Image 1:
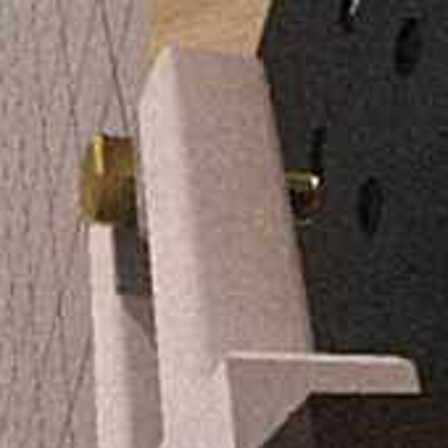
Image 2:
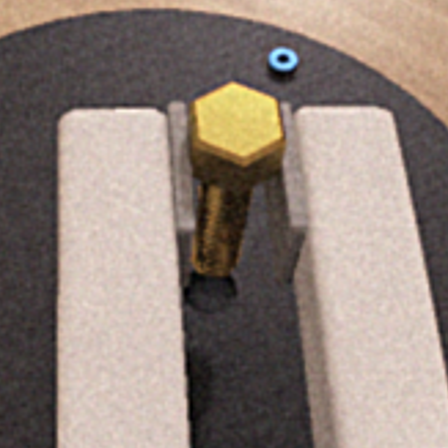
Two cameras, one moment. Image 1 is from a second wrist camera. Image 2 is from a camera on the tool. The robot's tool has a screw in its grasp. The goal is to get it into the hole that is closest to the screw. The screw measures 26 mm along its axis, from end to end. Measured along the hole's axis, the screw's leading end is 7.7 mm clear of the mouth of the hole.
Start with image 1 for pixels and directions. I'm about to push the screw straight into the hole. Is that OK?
Yes. It's lined up and straight, so push it straight in.
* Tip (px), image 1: [310, 200]
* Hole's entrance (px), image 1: [369, 205]
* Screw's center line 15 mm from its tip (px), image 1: [187, 189]
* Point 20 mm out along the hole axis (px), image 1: [210, 193]
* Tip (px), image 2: [214, 256]
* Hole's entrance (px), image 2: [209, 289]
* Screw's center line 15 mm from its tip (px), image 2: [227, 185]
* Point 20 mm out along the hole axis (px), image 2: [223, 200]
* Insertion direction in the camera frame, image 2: [0.00, 0.64, 0.77]
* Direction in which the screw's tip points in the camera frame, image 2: [-0.01, 0.64, 0.77]
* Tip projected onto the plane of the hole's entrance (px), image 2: [209, 288]
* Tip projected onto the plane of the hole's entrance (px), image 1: [369, 204]
